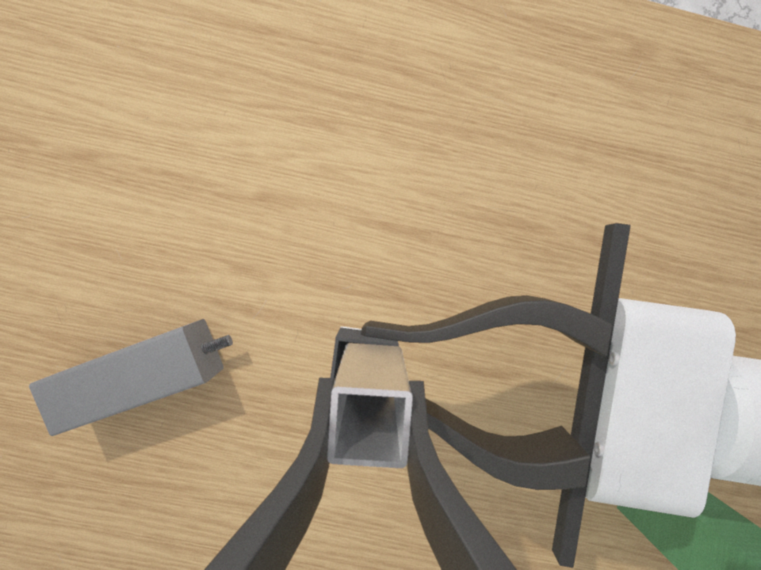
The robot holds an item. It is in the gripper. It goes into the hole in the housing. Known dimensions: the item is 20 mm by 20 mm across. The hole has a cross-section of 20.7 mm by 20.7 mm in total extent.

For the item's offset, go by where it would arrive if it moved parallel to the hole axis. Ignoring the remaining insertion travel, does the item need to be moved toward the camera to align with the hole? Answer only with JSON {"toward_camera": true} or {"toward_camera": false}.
{"toward_camera": false}

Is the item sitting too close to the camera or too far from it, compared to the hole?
Too close

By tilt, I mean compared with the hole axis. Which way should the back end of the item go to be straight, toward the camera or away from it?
Toward the camera, by 2°.

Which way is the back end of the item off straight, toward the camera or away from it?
Away from the camera, by 2°.

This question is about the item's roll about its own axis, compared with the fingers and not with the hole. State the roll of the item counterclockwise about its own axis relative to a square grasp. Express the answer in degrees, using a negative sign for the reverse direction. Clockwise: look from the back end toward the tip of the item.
-2

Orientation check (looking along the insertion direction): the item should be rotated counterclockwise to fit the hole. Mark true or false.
False

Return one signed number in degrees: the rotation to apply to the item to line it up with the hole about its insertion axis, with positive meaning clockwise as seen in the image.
4

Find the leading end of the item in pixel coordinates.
(372, 372)

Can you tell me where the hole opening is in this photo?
(363, 372)

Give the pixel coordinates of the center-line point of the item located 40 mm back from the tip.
(370, 417)

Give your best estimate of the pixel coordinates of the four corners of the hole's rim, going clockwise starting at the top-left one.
(338, 340), (395, 347), (387, 403), (331, 396)

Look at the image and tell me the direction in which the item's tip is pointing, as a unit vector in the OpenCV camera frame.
[-0.01, -0.09, 1.00]

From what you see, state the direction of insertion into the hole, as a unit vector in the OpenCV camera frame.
[-0.02, -0.06, 1.00]

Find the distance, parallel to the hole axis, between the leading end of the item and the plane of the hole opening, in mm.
2.8 mm

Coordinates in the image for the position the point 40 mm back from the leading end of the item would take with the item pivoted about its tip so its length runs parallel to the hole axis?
(370, 412)

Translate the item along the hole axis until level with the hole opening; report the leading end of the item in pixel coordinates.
(372, 370)
